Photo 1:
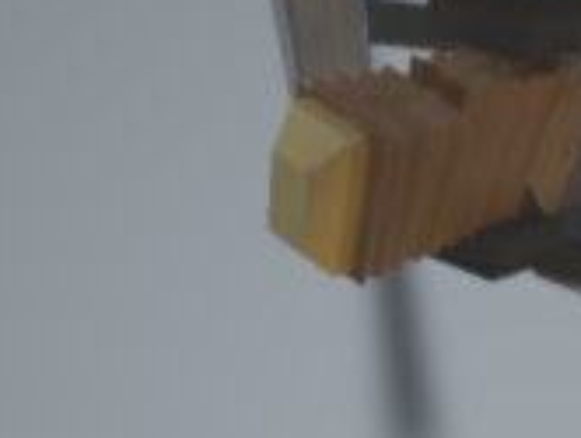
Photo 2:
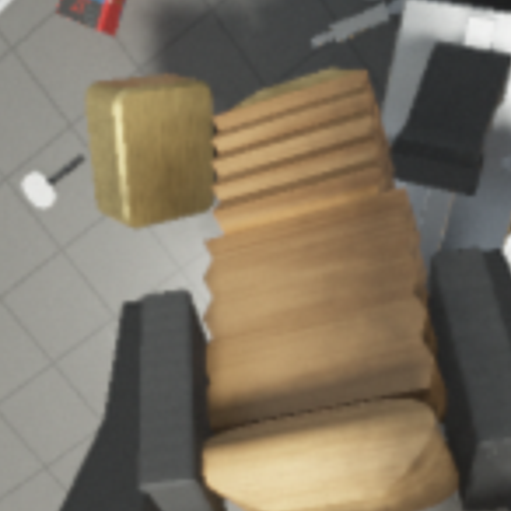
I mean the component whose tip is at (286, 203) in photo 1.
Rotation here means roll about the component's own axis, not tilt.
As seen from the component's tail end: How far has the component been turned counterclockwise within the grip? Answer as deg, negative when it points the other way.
13
